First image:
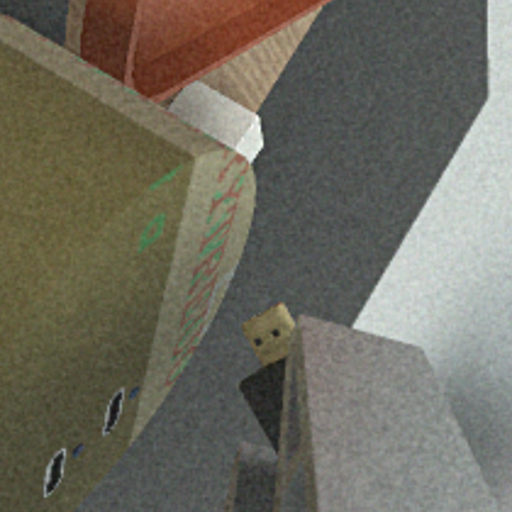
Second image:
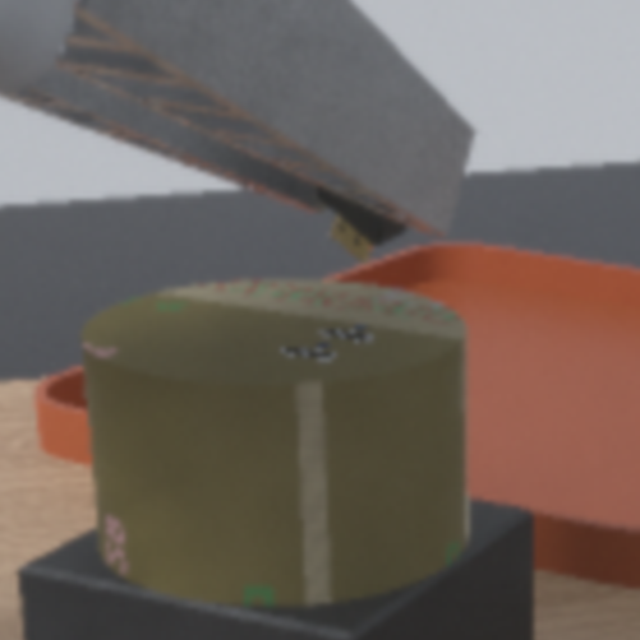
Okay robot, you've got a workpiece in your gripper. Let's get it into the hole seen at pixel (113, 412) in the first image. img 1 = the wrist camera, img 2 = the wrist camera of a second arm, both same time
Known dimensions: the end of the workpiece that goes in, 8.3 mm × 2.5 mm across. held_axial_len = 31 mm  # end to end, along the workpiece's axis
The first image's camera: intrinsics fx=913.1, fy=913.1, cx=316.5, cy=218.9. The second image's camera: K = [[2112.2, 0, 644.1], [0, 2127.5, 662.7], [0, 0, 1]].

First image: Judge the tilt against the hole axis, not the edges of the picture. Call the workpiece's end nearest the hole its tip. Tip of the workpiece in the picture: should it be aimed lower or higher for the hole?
lower

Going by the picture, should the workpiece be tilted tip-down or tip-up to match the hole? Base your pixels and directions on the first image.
tip-down

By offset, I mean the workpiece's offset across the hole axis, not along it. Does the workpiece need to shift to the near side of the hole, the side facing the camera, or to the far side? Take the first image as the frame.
near

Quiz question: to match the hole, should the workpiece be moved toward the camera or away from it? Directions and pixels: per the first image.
Toward it

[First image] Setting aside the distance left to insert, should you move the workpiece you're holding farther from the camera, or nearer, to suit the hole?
Nearer

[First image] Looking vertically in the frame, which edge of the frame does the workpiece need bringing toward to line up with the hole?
The bottom edge

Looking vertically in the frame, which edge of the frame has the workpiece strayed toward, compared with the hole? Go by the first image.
The top edge

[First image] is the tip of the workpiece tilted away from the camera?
no

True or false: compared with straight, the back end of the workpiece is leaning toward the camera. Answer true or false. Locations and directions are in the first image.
false
